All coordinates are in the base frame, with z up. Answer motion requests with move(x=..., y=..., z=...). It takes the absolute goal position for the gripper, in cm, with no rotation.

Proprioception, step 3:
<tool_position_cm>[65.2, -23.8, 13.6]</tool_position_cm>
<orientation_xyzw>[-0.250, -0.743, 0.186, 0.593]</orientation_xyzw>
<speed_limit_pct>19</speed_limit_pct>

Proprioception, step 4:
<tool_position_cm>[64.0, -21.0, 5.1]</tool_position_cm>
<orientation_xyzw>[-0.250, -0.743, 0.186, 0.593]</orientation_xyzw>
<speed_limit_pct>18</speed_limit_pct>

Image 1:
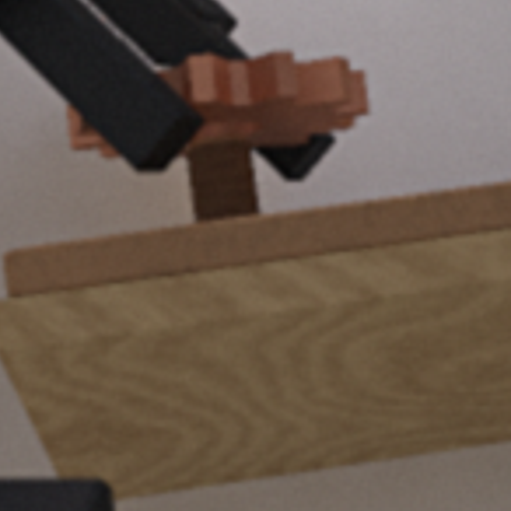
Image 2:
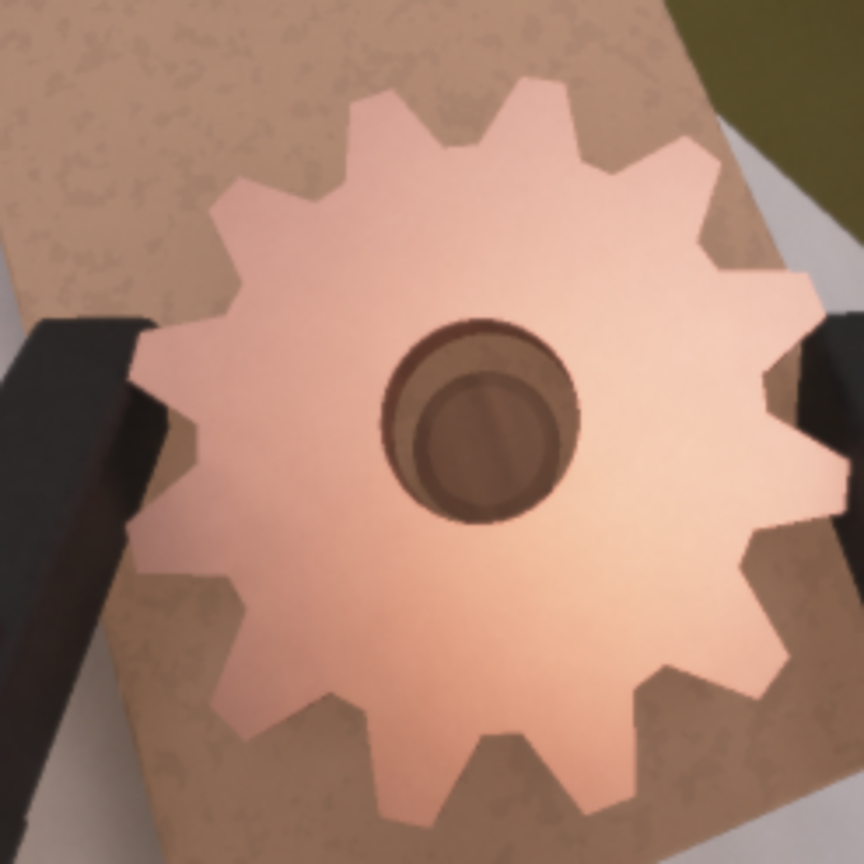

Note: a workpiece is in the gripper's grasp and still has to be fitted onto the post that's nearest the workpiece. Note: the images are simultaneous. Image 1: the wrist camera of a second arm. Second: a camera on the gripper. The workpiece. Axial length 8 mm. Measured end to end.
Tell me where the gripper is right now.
[64.0, -21.0, 5.1]

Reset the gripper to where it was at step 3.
move(x=65.2, y=-23.8, z=13.6)
